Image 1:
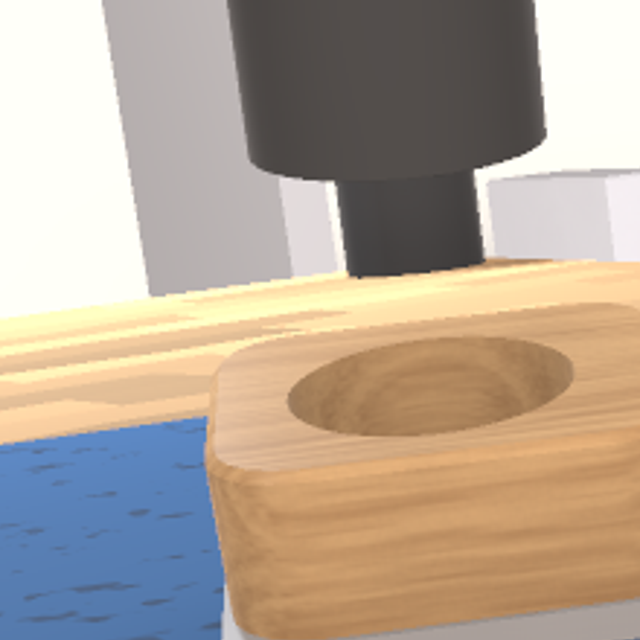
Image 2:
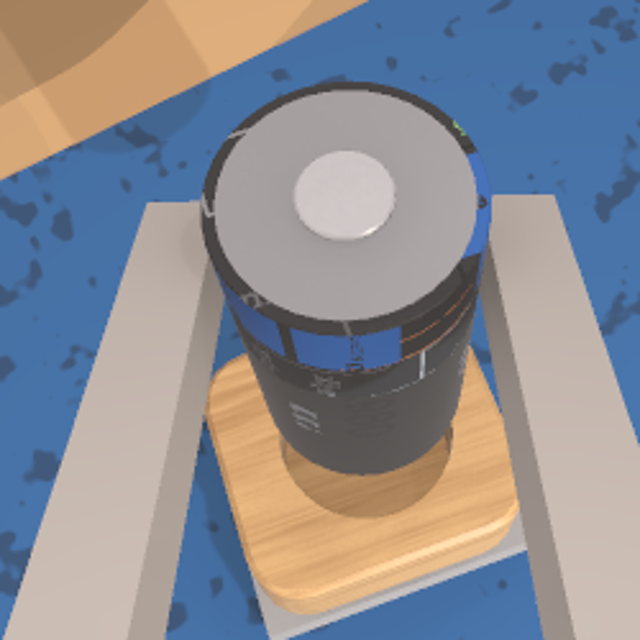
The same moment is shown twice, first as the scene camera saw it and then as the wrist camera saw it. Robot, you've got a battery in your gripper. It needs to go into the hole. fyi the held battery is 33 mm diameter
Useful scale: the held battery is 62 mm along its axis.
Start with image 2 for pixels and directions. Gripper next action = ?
It's lined up and straight, so push it straight in.
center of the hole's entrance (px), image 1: (431, 384)
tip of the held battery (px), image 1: (399, 147)
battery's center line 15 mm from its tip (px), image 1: (383, 11)
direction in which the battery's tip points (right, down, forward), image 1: [0.04, 0.90, 0.42]
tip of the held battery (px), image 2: (362, 377)
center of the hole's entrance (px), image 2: (365, 430)
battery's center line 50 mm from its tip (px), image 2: (349, 242)
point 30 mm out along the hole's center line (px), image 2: (362, 373)
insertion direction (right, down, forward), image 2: [0.04, 0.49, 0.87]
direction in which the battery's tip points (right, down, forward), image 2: [0.05, 0.47, 0.88]
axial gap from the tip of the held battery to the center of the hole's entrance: 28.0 mm
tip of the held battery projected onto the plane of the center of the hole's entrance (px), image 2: (365, 430)
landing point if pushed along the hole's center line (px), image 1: (431, 384)
